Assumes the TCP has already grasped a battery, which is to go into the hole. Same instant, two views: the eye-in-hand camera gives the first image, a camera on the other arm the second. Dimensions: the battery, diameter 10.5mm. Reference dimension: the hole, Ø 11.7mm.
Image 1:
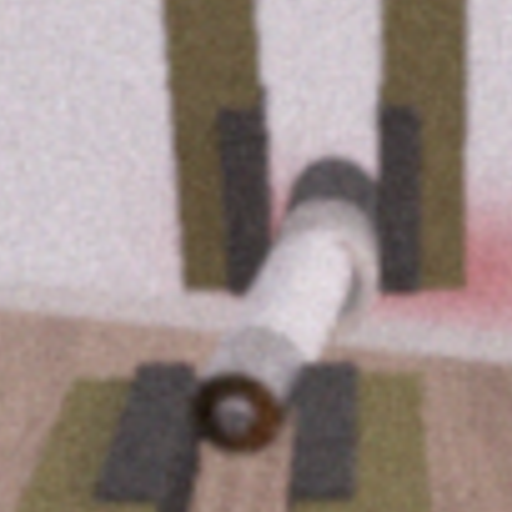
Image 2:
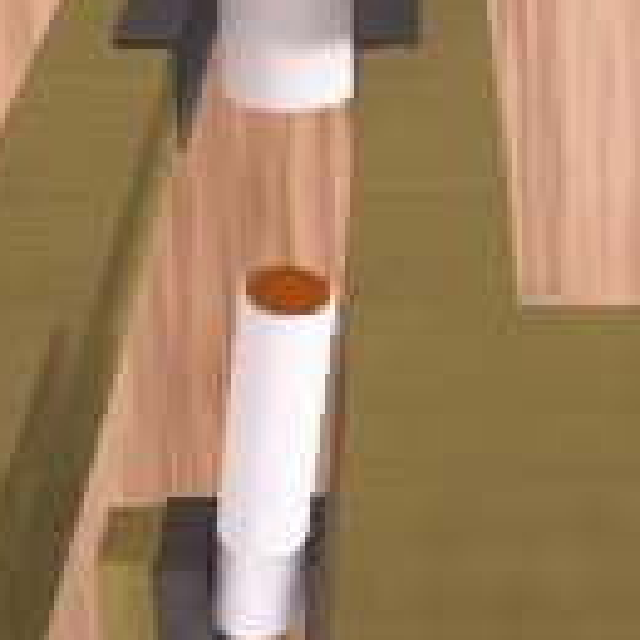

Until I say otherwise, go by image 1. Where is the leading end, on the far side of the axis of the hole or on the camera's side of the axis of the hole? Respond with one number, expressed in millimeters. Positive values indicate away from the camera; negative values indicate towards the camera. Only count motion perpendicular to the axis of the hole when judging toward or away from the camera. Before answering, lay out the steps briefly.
Image 1: leading end at (310, 269), hole at (321, 288)
Image 2: leading end at (288, 289), hole at (292, 84)
Let g be the gap along the axis, d the offset away from image 1's camera, and s the offset to the right in image 1
s ≈ -1.8 mm
In image 1 it looks -2.1 mm out along the axis: 0.32 g + 0.95 d + 0.01 s = -2.1
In image 2 it looks 22.4 mm out along the axis: 0.92 g - 0.38 d - 0.03 s = 22.4
Solving: g = 20.5 mm, d = -9.1 mm
Answer: -9.1

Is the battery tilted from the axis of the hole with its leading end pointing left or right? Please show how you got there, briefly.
Leading end at (310, 269)
30 mm back along its center line: (263, 361)
If it were straight, that would be at (296, 351)
The difference has a component of 30.8 px left
At about 8.99 px/mm, that's 30.8 / 8.99 = 3.4 mm
Its tail end leans asin(3.4 / 30) = 7° that way, so its leading end points right
Answer: Right

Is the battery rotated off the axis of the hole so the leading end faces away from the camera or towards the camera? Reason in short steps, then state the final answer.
Leading end at (310, 269)
30 mm back along its center line: (263, 361)
If it were straight, that would be at (296, 351)
The difference has a component of 15.3 px away from the camera
At about 8.35 px/mm, that's 15.3 / 8.35 = 1.8 mm
Its tail end leans asin(1.8 / 30) = 3° that way, so its leading end points towards the camera
Answer: Towards
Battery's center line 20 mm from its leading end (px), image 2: (271, 440)
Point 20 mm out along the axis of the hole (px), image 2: (296, 244)
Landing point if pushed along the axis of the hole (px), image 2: (283, 118)
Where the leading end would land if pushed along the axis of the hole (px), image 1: (318, 226)

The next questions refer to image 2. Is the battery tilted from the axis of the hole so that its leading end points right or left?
Right

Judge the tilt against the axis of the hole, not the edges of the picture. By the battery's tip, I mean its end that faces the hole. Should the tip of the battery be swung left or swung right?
It should be swung left.

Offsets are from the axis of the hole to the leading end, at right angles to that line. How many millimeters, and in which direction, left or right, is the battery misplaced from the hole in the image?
1.0 mm, left

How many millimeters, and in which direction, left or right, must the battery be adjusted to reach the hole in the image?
1.0 mm, right

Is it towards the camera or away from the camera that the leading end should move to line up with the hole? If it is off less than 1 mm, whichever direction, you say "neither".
Away

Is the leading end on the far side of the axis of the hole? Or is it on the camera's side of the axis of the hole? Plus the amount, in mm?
9.2 mm to the camera's side
